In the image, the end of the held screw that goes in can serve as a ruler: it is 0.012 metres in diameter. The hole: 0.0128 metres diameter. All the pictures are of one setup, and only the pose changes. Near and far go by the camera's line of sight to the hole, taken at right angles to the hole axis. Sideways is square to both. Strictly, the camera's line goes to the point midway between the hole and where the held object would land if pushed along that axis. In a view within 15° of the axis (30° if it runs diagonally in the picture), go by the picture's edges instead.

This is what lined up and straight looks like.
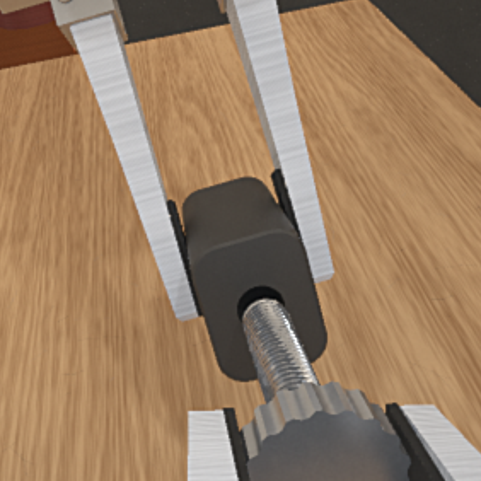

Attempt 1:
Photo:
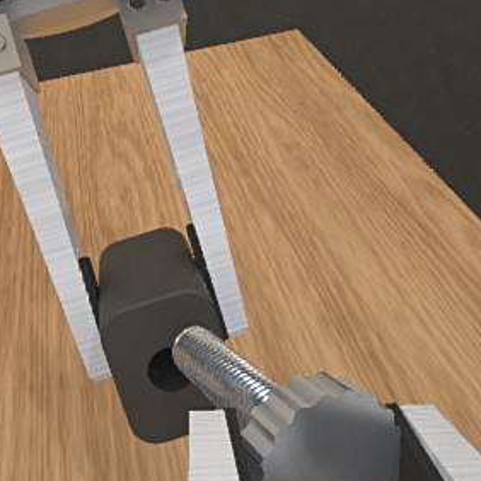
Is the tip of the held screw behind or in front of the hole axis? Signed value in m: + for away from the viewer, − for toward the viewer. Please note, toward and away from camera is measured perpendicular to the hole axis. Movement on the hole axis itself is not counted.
-0.007
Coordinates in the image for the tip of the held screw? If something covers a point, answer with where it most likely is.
x=193, y=348

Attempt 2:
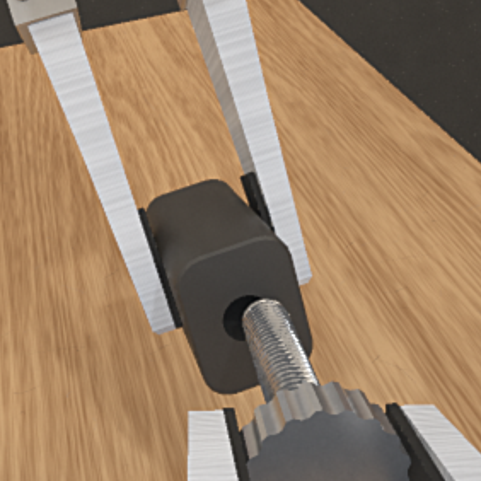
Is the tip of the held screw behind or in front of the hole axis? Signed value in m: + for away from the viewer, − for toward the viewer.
+0.002
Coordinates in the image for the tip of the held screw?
x=265, y=319

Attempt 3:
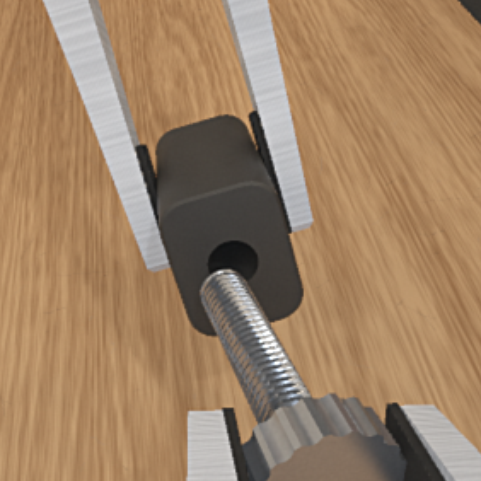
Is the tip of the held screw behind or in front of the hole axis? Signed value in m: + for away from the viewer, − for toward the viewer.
+0.004
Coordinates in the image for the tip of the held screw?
x=222, y=289

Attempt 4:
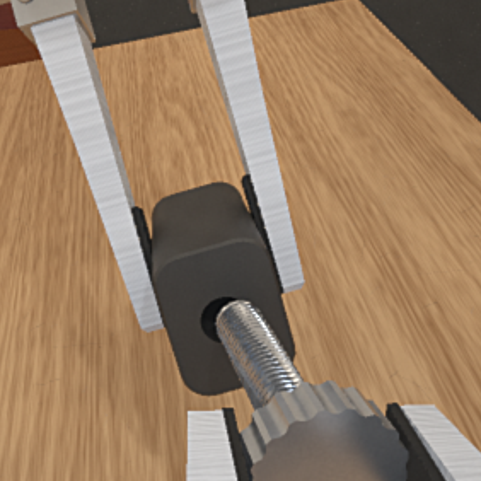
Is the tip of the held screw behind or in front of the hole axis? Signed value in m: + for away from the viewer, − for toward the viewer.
+0.001
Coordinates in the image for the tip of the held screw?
x=238, y=321

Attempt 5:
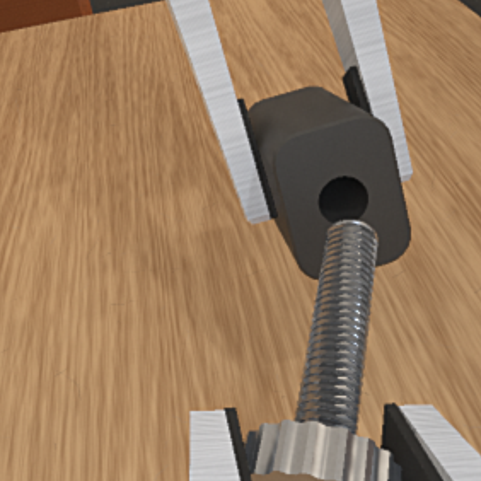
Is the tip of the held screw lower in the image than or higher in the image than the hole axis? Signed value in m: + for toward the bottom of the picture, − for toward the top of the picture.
+0.005
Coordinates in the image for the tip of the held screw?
x=352, y=236

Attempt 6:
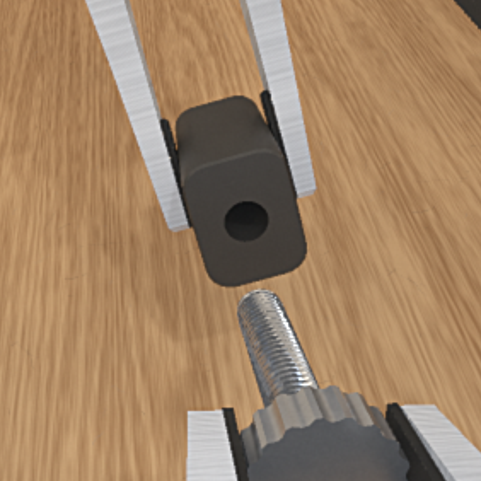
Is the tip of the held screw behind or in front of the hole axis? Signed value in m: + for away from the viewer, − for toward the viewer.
+0.010
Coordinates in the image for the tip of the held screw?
x=259, y=309
